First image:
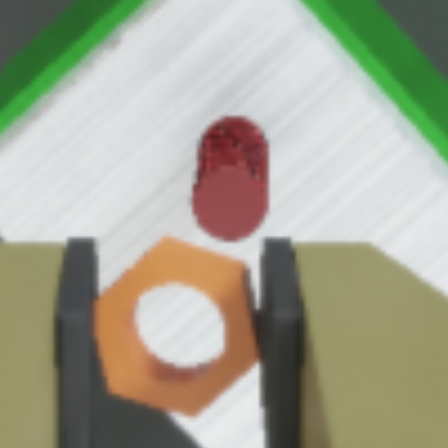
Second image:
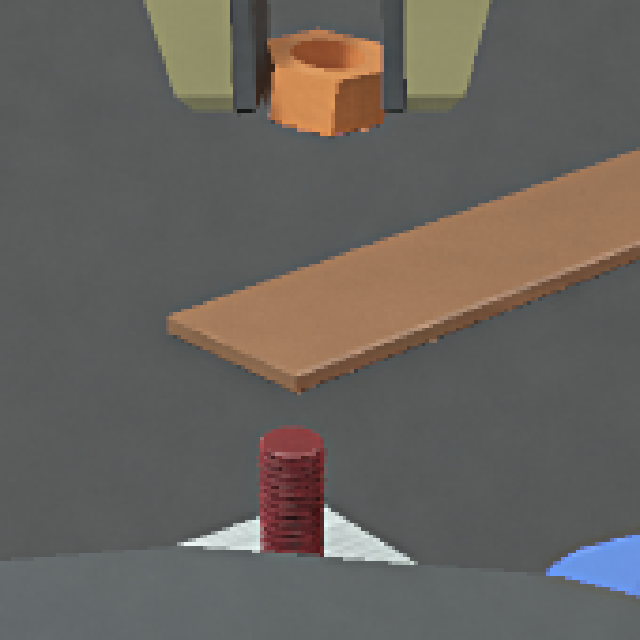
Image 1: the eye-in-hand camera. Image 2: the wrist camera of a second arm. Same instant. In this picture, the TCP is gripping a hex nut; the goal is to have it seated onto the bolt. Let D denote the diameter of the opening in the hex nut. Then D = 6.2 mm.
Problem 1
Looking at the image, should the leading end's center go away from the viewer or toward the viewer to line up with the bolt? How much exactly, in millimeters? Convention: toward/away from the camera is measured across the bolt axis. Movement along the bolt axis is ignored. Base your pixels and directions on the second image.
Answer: 0.3 mm toward

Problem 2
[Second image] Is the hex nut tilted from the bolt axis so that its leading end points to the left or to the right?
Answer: left

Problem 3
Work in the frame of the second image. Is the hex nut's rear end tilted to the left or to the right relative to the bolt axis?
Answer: right
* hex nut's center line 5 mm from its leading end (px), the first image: (174, 334)

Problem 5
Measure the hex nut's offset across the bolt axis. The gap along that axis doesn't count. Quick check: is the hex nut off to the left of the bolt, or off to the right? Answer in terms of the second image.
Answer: It's off to the right.
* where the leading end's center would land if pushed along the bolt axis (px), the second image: (319, 439)
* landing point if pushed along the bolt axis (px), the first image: (198, 211)
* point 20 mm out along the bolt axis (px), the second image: (292, 230)
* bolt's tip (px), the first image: (229, 205)
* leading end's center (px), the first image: (185, 317)
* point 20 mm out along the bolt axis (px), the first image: (225, 270)
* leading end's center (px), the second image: (322, 111)
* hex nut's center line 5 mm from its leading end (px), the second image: (327, 55)
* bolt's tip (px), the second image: (292, 440)

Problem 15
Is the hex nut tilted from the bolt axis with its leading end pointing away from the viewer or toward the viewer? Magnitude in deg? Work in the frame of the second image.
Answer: 4° away

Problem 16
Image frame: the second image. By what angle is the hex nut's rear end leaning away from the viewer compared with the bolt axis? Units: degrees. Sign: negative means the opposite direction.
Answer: -4
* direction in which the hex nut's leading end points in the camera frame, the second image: [-0.07, 0.86, 0.50]

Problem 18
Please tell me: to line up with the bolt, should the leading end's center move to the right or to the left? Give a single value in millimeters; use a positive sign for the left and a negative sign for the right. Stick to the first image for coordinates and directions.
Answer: -2.4

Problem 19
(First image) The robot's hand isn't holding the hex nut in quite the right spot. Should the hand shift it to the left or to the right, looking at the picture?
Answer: It should shift it to the right.
